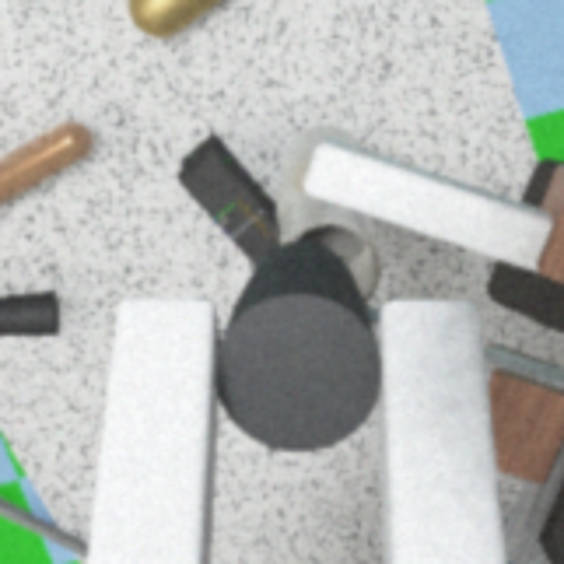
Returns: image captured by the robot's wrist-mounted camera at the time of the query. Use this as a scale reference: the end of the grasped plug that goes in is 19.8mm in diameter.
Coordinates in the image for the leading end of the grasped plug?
(302, 292)
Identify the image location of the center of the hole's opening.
(328, 270)
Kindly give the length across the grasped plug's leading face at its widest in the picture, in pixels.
106 px
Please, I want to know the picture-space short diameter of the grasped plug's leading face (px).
102 px
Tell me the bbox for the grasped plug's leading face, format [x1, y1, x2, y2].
[249, 240, 355, 343]
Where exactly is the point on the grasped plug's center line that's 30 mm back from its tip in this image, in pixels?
(299, 354)
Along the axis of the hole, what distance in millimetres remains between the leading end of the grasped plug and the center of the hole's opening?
Can't tell exactly from nearly end-on: probably 57 to 82 mm. A side view would help.
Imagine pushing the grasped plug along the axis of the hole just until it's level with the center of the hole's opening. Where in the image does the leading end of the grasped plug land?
(306, 208)
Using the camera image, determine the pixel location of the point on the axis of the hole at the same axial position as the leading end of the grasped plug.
(332, 375)
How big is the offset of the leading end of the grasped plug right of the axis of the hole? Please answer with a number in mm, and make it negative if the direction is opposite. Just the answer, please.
-4.9
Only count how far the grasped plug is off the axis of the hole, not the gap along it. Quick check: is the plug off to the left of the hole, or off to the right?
It's off to the left.
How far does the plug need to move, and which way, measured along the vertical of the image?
13.7 mm toward the bottom
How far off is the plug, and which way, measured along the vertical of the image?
13.7 mm toward the top
